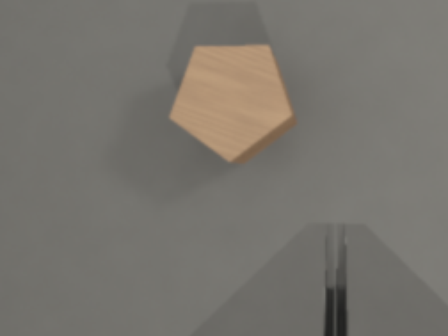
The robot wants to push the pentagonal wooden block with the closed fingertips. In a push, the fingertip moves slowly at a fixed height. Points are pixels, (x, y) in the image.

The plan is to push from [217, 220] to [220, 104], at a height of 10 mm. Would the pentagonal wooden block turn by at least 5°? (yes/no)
yes
